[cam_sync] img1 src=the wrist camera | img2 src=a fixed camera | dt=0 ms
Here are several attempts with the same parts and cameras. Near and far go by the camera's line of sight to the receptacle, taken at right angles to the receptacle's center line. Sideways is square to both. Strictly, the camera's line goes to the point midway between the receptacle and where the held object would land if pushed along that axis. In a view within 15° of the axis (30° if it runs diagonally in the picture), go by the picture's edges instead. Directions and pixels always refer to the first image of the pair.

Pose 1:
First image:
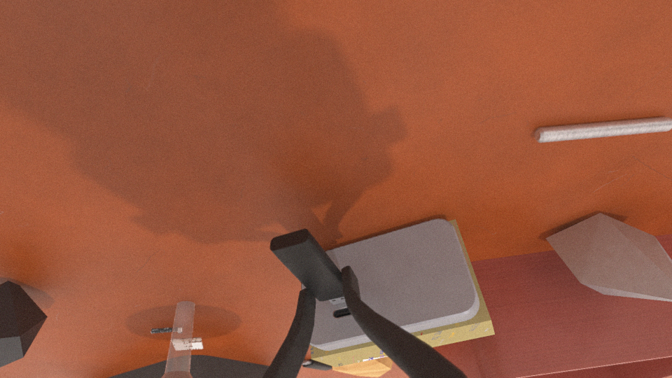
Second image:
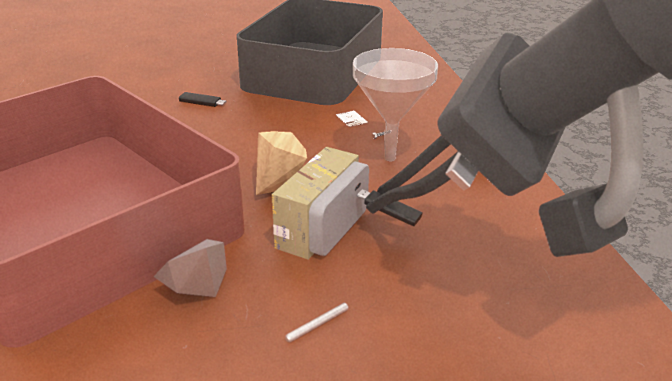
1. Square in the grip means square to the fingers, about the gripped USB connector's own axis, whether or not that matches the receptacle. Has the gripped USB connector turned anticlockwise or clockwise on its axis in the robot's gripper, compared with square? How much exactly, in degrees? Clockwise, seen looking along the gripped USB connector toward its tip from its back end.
Clockwise, 15°
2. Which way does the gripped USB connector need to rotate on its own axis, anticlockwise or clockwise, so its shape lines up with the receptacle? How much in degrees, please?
Anticlockwise, 1°
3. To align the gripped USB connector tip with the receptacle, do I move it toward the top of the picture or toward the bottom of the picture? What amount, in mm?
Down, 4 mm
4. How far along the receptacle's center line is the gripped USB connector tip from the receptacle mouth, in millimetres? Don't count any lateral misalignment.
2 mm

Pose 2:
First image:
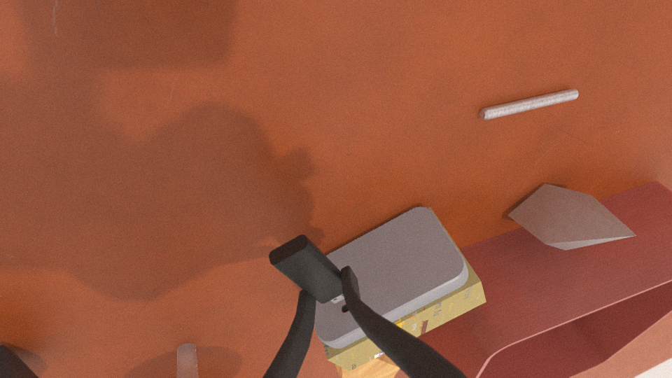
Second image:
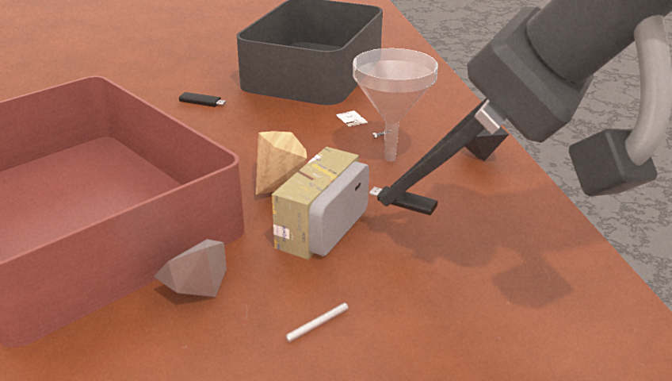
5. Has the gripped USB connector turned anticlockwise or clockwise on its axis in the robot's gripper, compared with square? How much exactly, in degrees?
0°
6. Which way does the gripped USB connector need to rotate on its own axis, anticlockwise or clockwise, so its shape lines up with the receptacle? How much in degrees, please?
0°
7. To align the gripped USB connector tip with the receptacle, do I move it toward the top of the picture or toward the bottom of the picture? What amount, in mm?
0 mm
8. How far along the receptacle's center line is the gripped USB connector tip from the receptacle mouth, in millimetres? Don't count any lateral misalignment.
11 mm

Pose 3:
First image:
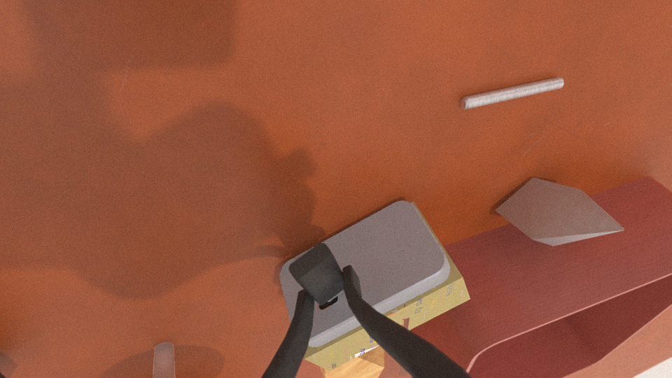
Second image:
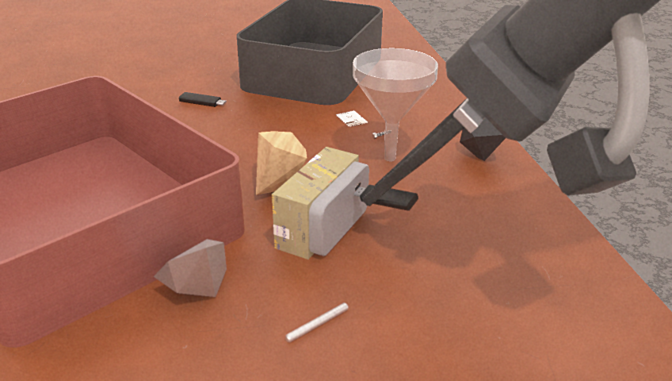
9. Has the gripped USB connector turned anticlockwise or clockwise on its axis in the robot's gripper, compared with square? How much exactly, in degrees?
Anticlockwise, 12°
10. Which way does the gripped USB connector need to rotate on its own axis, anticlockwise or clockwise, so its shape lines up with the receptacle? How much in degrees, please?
Clockwise, 13°
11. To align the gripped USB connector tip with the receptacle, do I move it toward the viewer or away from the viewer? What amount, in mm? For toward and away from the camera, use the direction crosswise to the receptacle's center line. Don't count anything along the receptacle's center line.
Away, 1 mm
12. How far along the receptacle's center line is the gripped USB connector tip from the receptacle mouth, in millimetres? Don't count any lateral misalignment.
1 mm

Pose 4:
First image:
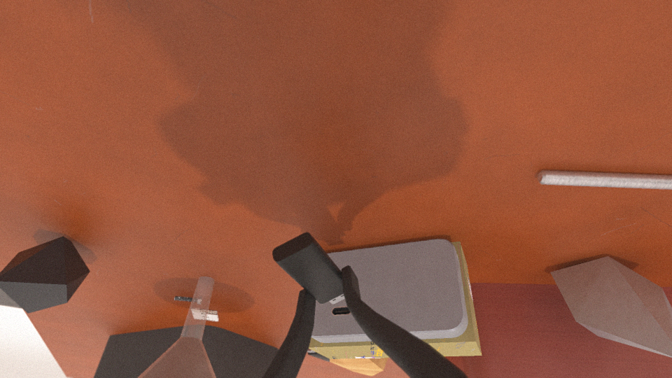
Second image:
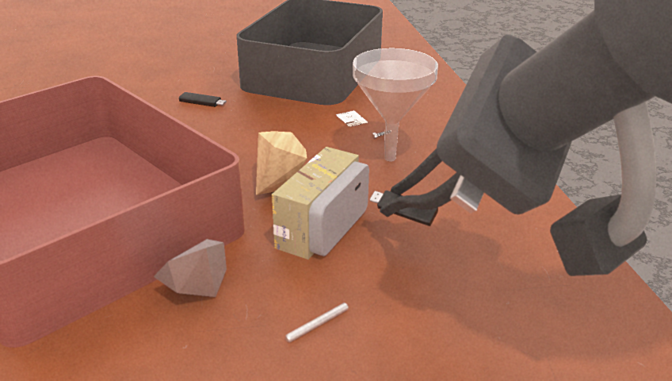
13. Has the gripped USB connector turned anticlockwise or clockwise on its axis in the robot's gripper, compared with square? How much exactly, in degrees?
0°
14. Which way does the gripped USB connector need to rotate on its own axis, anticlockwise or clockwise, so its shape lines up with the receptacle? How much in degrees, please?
Clockwise, 23°
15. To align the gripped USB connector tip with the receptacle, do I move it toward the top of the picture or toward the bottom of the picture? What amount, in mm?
Down, 1 mm
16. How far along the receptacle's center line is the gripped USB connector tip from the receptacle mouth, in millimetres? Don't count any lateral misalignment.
13 mm

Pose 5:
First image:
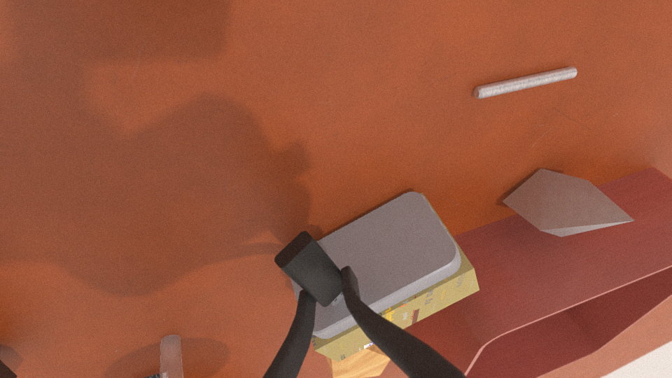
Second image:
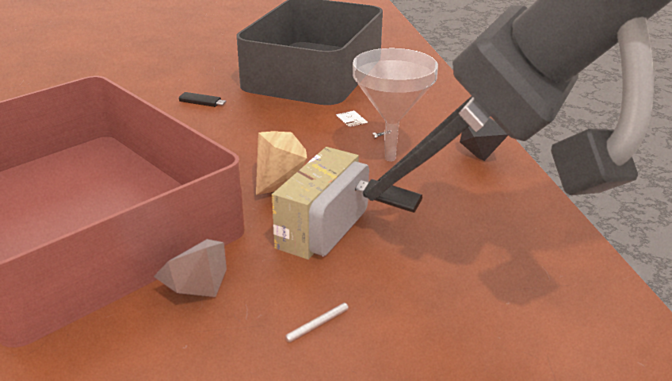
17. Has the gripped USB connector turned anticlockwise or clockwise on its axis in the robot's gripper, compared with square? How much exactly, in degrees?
Anticlockwise, 21°
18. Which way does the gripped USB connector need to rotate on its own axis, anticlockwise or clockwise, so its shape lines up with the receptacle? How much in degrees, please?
Clockwise, 21°
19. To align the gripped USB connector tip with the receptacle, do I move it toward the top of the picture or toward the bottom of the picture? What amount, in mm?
Up, 1 mm
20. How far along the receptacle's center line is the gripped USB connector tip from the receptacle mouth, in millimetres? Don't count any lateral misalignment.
0 mm
